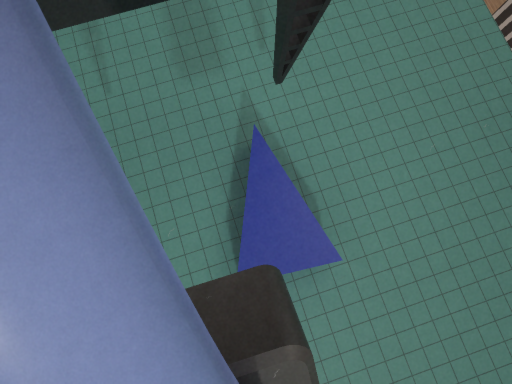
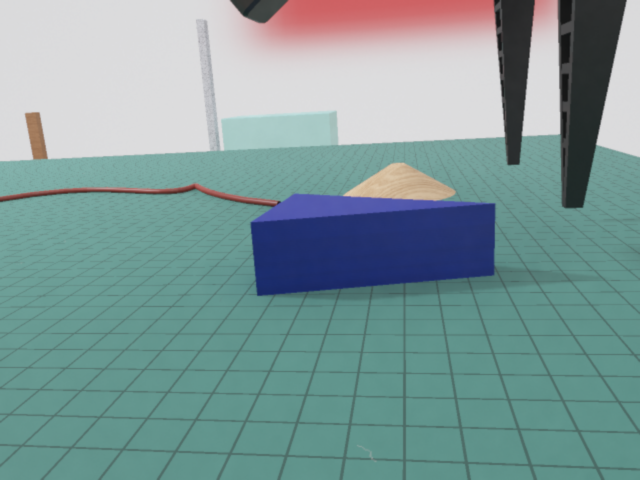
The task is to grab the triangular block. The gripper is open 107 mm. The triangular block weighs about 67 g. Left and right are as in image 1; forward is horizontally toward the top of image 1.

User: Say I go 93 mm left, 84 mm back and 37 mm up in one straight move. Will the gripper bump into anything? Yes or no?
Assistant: No
